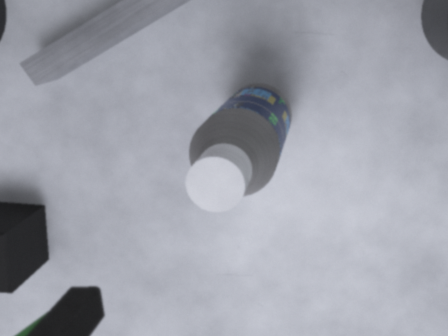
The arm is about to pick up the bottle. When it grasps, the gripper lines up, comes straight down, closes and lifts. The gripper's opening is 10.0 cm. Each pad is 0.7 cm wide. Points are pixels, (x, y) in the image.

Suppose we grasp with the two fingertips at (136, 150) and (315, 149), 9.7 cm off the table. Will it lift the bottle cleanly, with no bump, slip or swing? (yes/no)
yes
